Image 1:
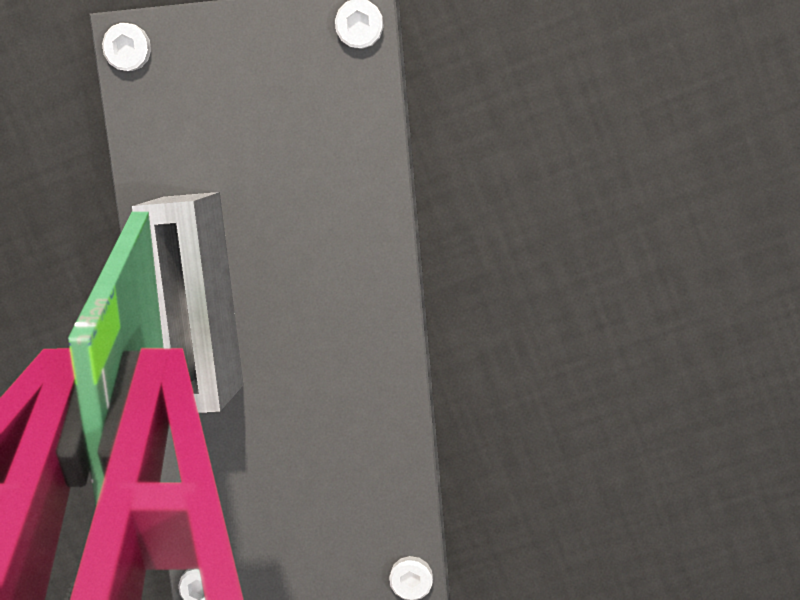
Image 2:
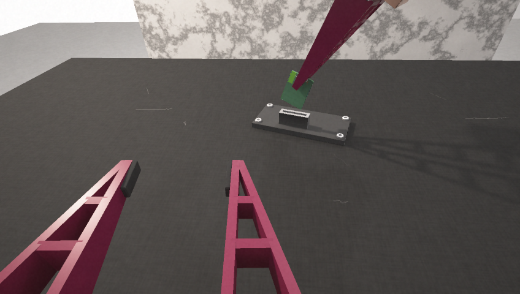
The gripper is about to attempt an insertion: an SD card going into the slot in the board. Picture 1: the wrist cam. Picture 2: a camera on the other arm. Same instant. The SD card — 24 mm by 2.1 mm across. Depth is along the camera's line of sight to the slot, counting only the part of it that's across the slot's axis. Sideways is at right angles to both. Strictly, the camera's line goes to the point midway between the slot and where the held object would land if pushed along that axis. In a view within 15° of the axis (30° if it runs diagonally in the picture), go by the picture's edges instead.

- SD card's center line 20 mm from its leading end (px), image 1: [118, 374]

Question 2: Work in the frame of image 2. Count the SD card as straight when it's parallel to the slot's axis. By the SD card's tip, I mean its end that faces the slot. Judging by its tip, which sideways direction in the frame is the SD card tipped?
Left

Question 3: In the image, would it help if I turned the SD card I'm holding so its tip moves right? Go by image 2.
Yes
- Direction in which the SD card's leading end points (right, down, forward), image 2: [-0.29, 0.74, 0.60]

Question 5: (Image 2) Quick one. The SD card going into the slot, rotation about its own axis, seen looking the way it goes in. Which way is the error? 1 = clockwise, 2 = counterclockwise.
1
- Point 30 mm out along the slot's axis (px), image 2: [295, 86]
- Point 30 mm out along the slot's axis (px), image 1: [95, 364]
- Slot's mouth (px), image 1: [176, 310]
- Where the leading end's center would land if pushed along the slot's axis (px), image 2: [290, 112]
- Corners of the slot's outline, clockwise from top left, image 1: [153, 224], [176, 222], [198, 393], [177, 395]

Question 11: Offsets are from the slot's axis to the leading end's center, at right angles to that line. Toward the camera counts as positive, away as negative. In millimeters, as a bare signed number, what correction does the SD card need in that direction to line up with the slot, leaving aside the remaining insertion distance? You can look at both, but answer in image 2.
1

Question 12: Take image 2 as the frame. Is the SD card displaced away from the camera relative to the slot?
Yes
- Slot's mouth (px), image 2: [294, 113]
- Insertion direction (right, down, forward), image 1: [0.10, -0.20, 0.98]
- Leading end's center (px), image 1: [150, 293]

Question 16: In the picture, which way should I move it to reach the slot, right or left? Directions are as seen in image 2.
right

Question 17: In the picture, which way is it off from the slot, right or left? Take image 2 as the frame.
left
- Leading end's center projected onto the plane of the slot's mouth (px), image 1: [173, 280]
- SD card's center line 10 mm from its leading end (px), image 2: [294, 95]
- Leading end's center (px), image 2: [290, 103]

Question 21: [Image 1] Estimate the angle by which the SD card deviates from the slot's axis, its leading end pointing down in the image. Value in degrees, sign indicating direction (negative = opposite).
-18

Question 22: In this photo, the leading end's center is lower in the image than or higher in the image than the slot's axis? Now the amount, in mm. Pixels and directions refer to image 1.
Higher, 4 mm

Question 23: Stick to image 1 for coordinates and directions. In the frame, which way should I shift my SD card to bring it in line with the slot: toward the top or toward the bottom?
bottom
